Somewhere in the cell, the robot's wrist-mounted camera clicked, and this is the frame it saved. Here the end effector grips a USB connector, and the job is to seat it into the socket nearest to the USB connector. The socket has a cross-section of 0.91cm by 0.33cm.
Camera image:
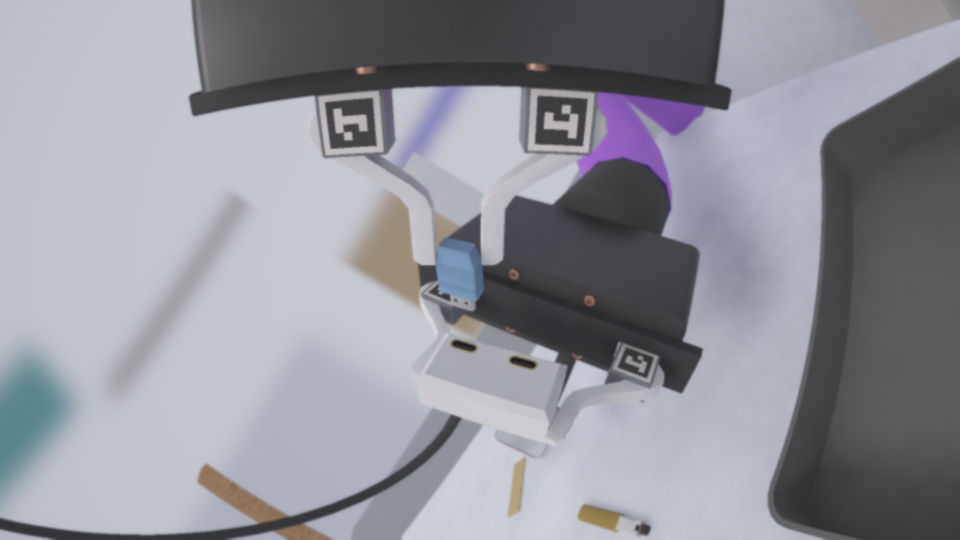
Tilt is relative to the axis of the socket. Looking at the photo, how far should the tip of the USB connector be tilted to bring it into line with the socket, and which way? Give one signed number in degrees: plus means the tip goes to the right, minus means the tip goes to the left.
-2°
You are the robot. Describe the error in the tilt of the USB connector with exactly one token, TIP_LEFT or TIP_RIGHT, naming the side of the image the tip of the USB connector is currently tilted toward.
TIP_RIGHT
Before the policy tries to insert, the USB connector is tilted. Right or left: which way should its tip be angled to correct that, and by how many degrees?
Left, 2 degrees
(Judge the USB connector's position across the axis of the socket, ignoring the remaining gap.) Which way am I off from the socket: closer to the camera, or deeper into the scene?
Deeper into the scene.
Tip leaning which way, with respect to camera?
Away from the camera.
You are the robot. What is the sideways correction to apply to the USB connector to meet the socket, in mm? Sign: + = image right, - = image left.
-0.7 mm
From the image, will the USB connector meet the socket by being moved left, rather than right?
Yes
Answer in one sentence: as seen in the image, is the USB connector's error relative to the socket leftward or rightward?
Its error is rightward.
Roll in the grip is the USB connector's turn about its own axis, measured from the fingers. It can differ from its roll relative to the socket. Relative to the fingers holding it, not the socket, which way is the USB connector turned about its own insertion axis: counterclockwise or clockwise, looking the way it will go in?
Clockwise
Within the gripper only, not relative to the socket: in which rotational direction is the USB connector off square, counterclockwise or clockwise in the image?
Clockwise
